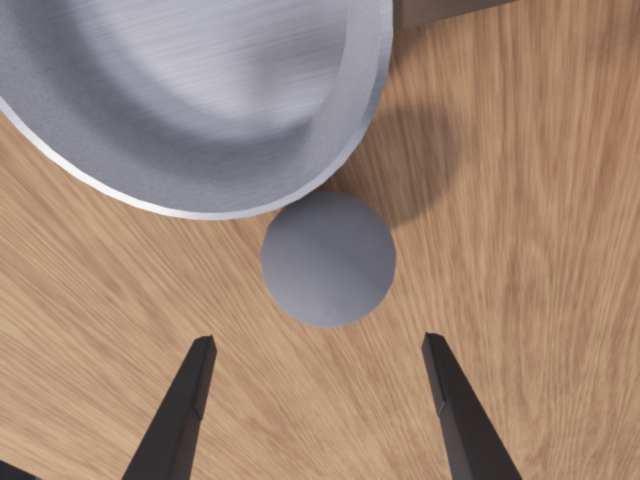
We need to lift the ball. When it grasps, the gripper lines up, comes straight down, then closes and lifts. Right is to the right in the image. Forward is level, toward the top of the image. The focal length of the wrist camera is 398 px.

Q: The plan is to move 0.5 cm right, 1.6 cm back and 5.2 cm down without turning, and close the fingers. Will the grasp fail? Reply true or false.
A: false

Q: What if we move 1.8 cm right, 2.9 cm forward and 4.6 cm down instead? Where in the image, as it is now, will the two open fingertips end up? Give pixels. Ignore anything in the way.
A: [274, 190] and [459, 188]

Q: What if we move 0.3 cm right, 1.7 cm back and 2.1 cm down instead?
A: [241, 324] and [413, 321]
